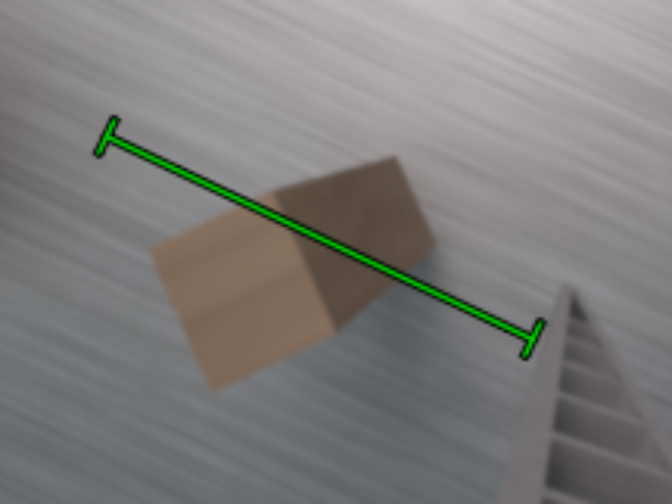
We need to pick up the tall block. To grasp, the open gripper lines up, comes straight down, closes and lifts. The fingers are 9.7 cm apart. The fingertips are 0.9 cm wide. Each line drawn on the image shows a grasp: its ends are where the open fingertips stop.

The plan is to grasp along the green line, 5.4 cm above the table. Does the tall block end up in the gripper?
Yes.
